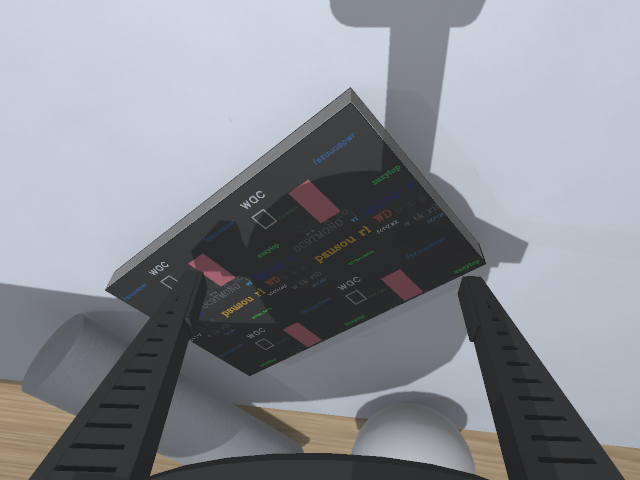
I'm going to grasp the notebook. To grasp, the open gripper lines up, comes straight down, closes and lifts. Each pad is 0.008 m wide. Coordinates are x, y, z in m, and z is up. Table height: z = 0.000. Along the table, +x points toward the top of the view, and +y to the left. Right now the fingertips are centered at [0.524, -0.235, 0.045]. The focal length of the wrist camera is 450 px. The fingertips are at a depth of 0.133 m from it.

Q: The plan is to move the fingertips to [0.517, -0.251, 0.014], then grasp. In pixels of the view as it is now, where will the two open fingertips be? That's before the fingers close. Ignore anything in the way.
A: [273, 228] and [485, 232]

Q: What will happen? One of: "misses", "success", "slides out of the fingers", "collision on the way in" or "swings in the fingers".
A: misses
